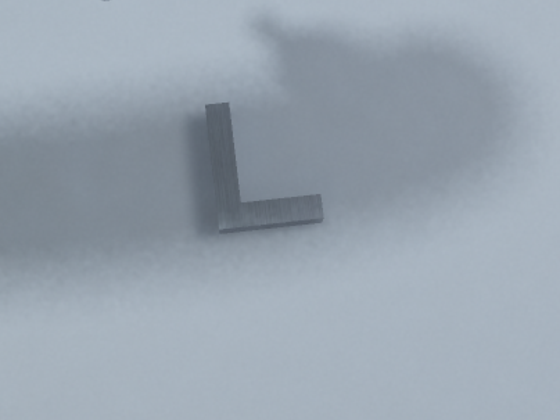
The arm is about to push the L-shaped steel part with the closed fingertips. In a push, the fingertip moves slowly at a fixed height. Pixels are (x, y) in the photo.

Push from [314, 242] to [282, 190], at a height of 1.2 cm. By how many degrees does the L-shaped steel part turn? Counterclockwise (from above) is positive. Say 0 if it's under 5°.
22

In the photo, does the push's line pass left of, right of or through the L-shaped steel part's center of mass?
Right of it

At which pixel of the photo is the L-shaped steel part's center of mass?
[246, 185]

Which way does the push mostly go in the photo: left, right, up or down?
up
